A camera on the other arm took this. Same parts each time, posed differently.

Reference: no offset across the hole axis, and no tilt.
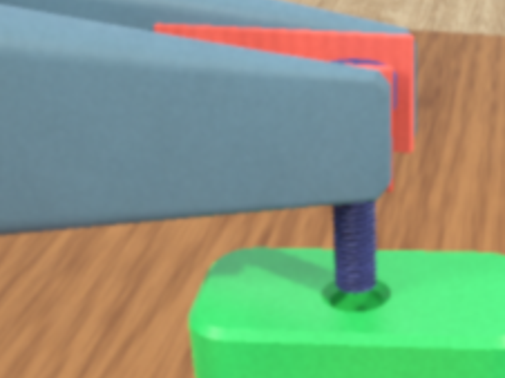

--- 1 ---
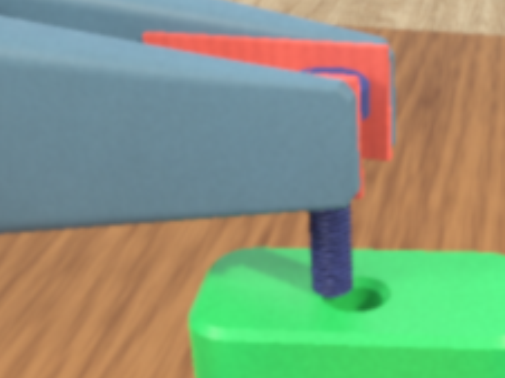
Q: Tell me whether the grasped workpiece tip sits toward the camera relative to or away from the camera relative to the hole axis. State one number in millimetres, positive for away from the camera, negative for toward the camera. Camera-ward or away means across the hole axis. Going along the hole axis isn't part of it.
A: 1.3

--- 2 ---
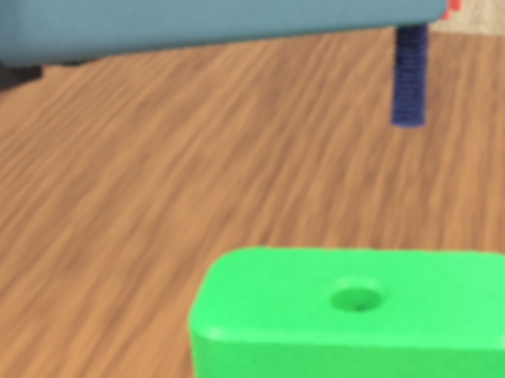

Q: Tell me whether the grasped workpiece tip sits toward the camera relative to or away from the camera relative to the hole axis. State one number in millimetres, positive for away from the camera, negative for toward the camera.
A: 29.6

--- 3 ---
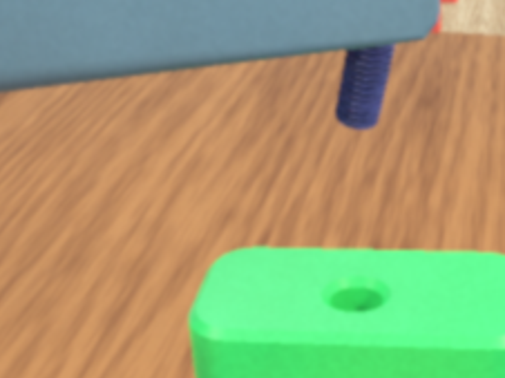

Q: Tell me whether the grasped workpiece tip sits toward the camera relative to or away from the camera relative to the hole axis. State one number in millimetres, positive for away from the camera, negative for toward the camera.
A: 1.8

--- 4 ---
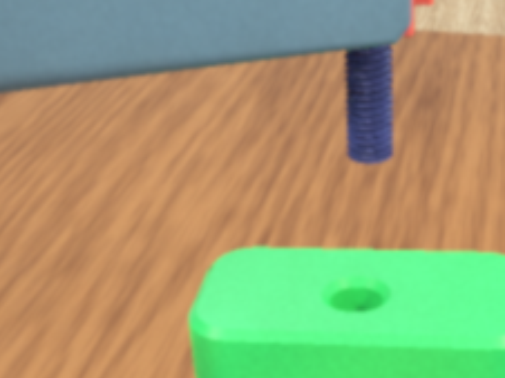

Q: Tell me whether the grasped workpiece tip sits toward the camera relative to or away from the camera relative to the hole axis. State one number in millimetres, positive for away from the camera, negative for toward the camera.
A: -2.4
